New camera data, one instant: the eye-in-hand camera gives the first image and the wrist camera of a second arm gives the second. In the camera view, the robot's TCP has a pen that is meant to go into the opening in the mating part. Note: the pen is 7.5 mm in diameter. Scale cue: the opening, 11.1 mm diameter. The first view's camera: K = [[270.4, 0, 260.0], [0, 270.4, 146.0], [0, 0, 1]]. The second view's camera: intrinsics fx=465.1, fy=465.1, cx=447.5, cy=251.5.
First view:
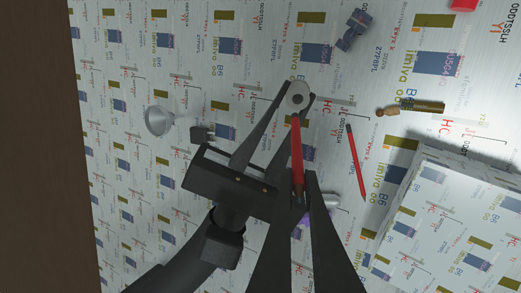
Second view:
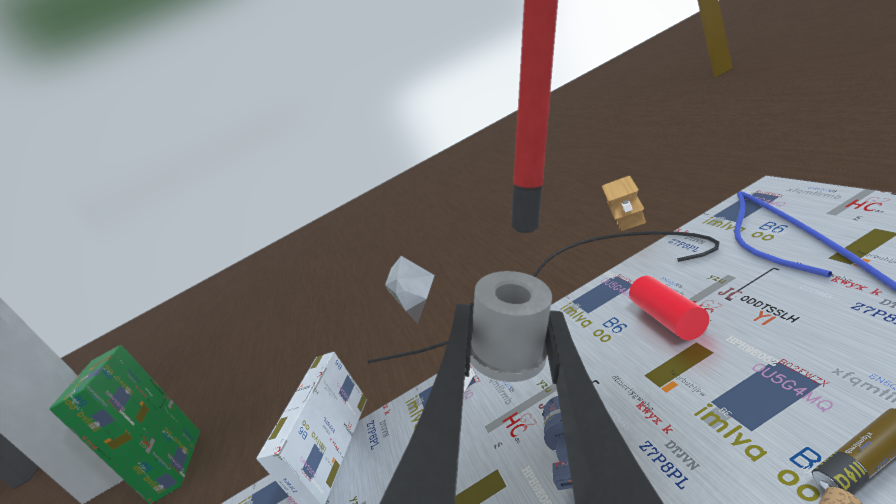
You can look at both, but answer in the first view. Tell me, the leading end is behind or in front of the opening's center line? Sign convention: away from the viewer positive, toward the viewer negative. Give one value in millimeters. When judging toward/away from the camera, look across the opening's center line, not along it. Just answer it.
6
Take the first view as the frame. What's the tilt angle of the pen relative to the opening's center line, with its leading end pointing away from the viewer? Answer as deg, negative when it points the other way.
5.2
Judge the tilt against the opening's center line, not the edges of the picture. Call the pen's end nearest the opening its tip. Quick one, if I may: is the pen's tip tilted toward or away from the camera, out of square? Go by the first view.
Away
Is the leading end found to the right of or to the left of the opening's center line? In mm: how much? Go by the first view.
left, 3 mm
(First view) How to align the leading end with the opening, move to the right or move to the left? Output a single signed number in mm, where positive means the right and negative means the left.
3
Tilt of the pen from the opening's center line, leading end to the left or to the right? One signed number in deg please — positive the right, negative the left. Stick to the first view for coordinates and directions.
-0.6
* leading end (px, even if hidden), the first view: (294, 115)
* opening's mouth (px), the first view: (297, 99)
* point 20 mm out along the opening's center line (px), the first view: (298, 107)
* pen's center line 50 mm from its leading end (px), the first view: (296, 138)
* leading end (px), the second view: (524, 229)
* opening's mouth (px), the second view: (513, 291)
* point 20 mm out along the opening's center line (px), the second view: (519, 235)
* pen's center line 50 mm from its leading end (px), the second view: (539, 24)
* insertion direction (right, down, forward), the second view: [-0.03, 0.86, 0.50]
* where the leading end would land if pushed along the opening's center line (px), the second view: (515, 304)
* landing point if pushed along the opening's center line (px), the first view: (294, 105)
